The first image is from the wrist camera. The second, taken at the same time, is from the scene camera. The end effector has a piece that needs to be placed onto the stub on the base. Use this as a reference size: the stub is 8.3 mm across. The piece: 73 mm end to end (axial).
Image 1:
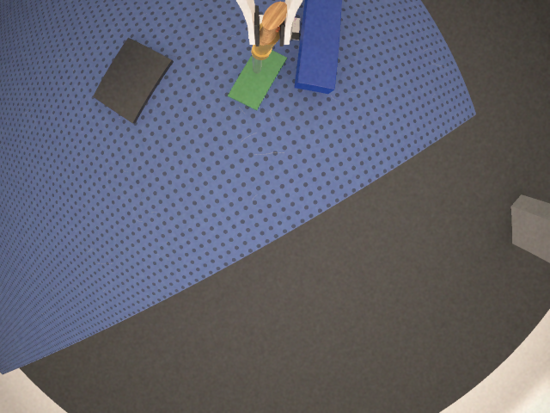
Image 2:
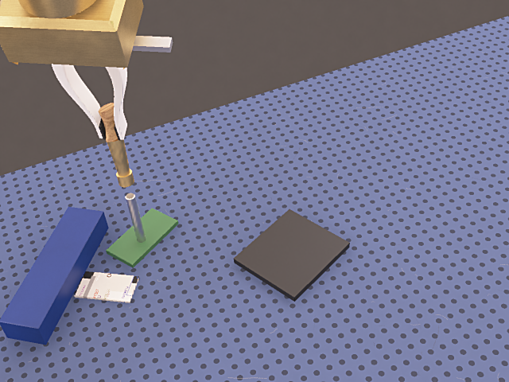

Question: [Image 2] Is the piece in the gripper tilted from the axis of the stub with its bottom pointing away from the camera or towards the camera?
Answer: towards
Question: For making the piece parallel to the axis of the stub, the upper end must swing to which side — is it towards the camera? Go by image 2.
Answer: yes
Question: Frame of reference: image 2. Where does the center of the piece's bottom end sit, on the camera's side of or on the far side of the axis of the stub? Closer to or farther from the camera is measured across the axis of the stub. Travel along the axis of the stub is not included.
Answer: far side
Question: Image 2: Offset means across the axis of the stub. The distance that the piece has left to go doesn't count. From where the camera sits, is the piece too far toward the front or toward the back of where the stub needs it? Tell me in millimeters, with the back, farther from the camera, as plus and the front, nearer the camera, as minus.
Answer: +7.0 mm
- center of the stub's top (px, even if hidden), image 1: (257, 48)
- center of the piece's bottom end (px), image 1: (260, 51)
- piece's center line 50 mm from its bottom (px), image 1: (268, 30)
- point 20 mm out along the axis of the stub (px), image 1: (257, 38)
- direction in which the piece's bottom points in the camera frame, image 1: [-0.14, -0.38, 0.91]
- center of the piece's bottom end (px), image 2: (126, 183)
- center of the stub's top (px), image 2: (130, 195)
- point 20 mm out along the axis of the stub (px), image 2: (125, 178)
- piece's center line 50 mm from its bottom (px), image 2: (113, 132)
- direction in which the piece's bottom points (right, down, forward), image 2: [0.12, 0.82, 0.56]
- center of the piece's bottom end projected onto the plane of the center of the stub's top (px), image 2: (128, 190)
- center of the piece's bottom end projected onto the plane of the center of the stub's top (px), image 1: (260, 56)
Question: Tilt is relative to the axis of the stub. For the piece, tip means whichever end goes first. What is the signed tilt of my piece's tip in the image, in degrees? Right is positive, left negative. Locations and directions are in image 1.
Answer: -4°
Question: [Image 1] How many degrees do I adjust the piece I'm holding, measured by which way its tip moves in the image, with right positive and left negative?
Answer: 4°
